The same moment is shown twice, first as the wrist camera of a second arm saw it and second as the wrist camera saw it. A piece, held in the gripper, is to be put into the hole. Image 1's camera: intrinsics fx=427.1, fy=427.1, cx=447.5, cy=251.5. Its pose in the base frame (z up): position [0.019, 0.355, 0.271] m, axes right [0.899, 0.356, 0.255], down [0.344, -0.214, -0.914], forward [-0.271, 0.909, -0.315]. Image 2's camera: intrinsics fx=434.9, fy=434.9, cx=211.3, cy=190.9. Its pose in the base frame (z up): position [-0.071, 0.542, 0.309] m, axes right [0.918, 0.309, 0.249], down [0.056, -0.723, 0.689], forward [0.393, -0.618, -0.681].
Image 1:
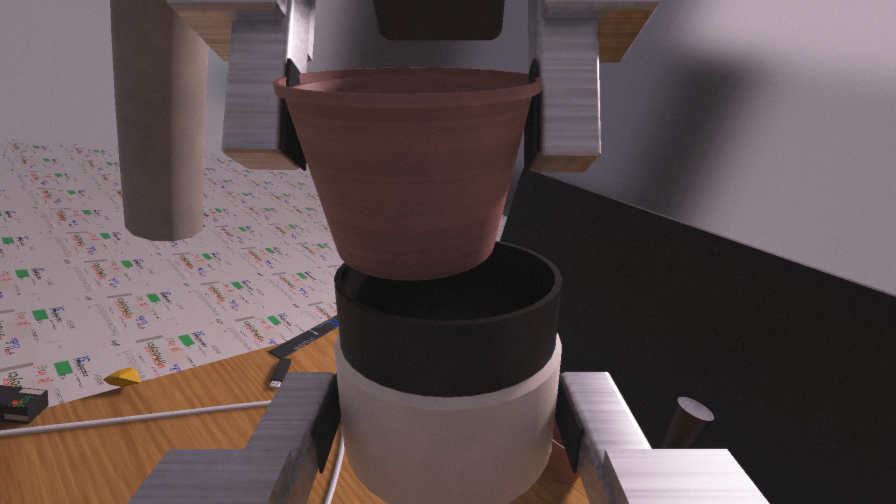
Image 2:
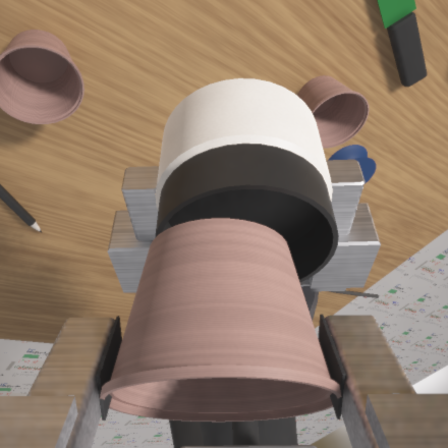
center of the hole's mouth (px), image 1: [447, 269]
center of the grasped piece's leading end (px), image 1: [416, 240]
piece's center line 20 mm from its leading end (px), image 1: [413, 163]
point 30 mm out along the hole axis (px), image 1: [447, 146]
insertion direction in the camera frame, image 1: [0.00, 0.94, 0.34]
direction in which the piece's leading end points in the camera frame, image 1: [0.00, 0.89, 0.46]
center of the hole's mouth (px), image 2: [245, 248]
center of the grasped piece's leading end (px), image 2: [218, 254]
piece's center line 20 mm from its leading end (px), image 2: [219, 324]
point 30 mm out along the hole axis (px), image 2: [251, 343]
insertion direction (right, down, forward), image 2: [0.01, -0.73, 0.69]
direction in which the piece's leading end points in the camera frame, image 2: [0.00, -0.81, 0.58]
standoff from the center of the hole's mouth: 6.0 mm
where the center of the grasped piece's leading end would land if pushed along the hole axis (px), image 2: [218, 238]
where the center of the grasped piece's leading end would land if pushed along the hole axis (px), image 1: [417, 262]

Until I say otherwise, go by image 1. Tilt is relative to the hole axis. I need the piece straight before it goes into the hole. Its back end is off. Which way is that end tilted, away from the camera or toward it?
Toward the camera.

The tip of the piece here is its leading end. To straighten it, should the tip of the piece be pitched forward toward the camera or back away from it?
The tip should be pitched forward toward the camera.

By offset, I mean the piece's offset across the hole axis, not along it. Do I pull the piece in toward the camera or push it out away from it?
Pull it in toward the camera, 5.7 mm.

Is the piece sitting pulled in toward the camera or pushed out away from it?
Pushed out away from the camera, 5.7 mm.

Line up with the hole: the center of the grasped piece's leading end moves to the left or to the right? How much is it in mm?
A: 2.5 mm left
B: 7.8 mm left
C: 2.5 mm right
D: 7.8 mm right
D

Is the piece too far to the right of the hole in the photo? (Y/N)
N
